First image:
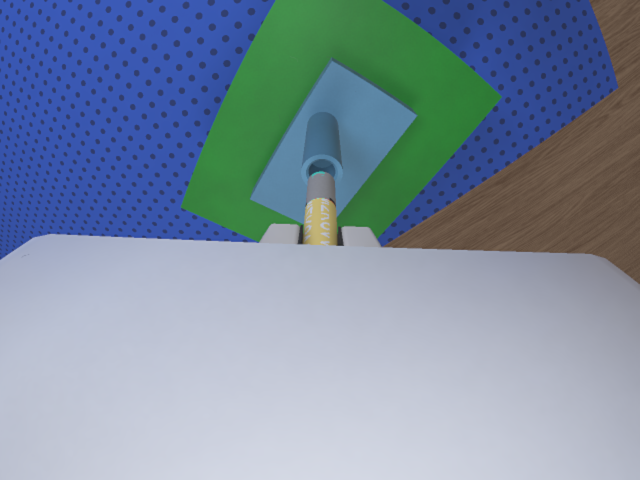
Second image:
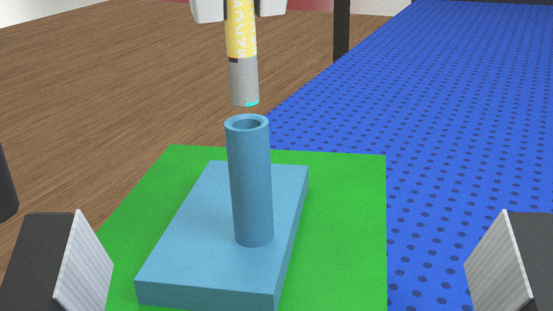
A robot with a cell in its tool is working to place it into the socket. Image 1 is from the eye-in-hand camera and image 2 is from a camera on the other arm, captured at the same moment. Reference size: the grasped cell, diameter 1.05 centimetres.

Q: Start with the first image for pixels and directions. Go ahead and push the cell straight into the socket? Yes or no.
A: Yes. It's lined up and straight, so guide it straight in.
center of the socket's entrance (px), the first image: [321, 173]
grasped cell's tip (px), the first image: [321, 183]
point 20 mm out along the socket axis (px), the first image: [321, 200]
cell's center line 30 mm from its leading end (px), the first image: [320, 233]
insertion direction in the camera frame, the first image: [0.01, -0.65, 0.76]
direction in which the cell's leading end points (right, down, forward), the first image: [0.01, -0.65, 0.76]
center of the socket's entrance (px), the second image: [246, 122]
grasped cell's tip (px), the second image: [245, 102]
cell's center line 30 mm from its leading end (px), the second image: [239, 20]
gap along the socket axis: 7.9 mm
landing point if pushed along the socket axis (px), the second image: [246, 122]
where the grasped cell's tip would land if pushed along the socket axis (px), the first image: [321, 172]
